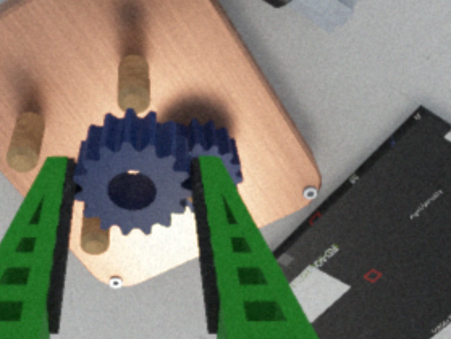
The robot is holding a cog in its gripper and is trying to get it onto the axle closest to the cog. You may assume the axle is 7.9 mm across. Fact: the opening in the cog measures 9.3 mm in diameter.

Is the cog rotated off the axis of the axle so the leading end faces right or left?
Right
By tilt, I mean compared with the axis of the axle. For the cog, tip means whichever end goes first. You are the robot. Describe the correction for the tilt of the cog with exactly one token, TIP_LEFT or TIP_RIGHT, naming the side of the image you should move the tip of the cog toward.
TIP_LEFT
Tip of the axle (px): (133, 103)
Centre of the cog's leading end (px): (134, 154)
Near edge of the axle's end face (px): (133, 94)
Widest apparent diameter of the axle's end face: 22 px
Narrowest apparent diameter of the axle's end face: 18 px
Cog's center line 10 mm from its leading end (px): (132, 186)
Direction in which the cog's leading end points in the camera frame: [0.05, -0.44, 0.89]
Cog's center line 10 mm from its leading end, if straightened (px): (134, 186)
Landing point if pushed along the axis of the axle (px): (134, 102)
